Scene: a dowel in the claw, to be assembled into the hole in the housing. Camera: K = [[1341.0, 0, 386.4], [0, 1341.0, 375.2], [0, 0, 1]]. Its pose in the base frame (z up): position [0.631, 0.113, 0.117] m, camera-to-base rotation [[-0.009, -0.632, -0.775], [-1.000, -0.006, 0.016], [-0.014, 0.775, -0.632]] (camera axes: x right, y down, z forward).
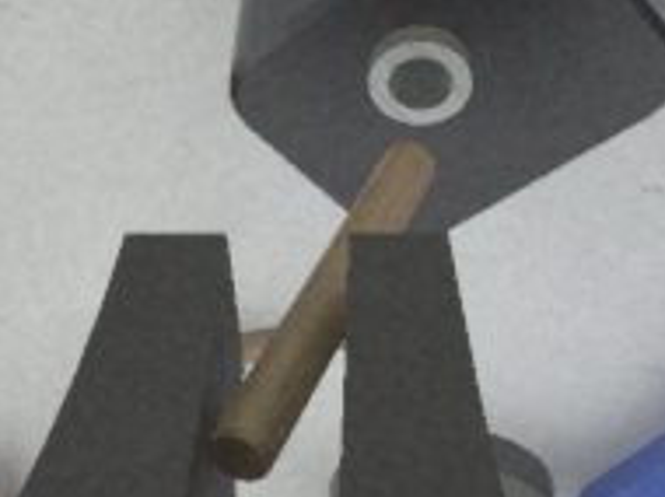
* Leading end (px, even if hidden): (410, 162)
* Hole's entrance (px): (420, 84)
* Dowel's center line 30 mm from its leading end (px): (287, 372)
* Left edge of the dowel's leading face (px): (390, 159)
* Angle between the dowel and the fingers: 22°
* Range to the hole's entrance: 11.8 cm
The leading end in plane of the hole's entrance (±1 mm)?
No
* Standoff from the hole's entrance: 8.2 mm
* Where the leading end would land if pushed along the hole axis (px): (411, 99)
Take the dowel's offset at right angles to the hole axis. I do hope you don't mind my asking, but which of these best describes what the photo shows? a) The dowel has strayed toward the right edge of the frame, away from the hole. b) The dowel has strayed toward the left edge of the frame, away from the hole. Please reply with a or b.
b
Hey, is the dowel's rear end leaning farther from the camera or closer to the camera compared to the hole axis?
Closer
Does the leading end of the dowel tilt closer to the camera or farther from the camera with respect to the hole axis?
Farther
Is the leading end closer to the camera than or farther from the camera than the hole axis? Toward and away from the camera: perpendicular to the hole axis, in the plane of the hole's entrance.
Farther
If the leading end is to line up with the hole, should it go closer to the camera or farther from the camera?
Closer
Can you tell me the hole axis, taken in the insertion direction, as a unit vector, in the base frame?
[0.00, 0.00, -1.00]
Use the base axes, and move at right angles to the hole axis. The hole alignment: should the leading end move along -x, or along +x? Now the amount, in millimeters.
+x, 1.6 mm
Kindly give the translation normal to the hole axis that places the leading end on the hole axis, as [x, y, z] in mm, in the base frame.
[1.6, -0.8, 0.0]
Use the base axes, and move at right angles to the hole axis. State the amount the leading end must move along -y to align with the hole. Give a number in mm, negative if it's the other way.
0.8
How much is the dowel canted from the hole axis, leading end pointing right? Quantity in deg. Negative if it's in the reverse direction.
15
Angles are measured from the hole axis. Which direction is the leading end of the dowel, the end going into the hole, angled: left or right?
right
